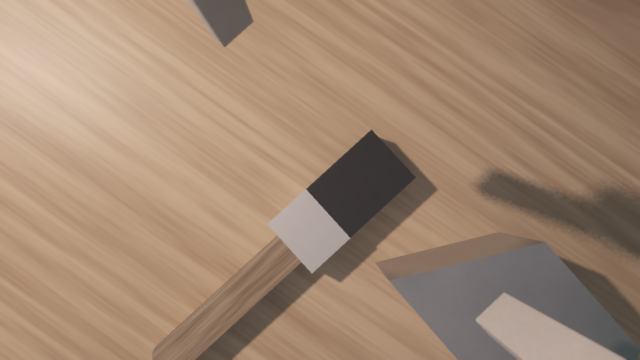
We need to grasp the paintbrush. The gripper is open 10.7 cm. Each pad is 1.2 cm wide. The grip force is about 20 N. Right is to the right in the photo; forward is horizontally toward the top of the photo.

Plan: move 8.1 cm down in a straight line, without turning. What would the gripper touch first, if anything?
The trapezoidal solid steel block
